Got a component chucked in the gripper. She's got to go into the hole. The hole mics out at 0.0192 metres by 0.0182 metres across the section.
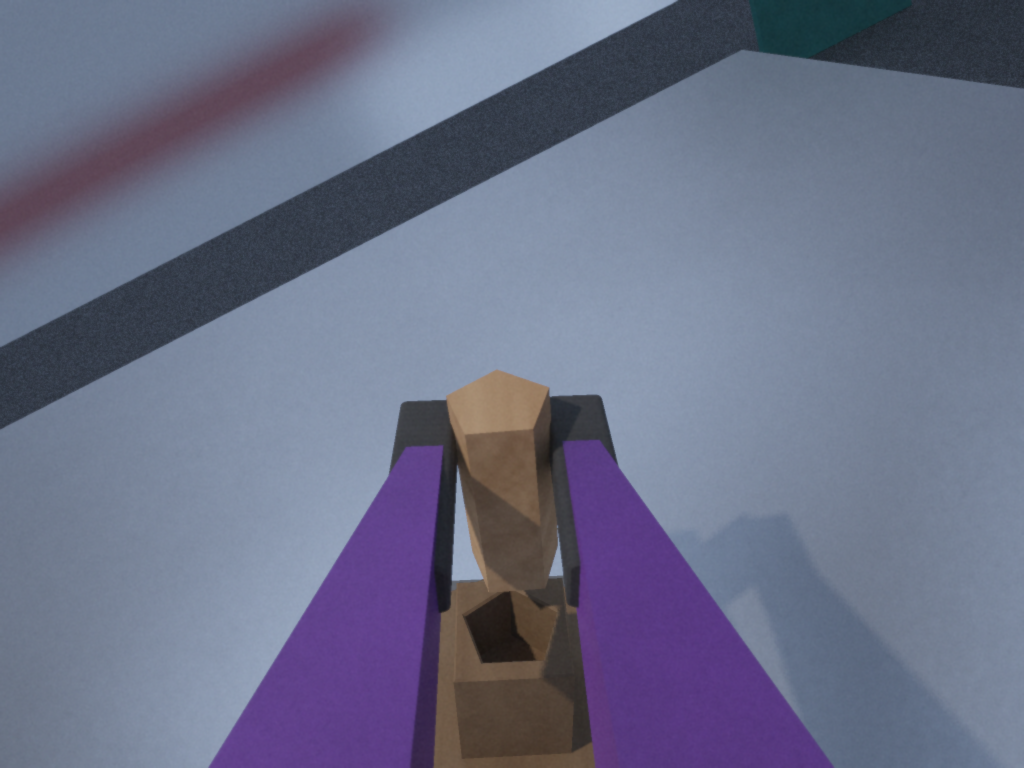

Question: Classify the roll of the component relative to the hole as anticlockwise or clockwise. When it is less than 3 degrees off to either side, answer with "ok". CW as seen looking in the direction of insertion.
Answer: ok
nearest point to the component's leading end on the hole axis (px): (510, 589)
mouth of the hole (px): (511, 625)
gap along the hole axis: 11 mm
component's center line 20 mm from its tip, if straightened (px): (513, 485)
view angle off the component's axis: 39 degrees

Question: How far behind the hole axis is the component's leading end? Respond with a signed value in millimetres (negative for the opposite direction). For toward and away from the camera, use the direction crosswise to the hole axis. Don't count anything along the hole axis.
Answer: 8
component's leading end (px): (515, 559)
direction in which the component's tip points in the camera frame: [0.08, 0.79, 0.61]
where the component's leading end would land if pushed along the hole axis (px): (516, 595)

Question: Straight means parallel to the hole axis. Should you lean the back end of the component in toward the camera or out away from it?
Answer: away

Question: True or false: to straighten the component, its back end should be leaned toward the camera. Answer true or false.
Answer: false

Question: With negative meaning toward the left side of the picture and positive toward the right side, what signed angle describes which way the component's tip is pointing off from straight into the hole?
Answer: +3°

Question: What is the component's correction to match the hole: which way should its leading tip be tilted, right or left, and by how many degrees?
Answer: Left, 3 degrees
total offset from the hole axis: 8 mm
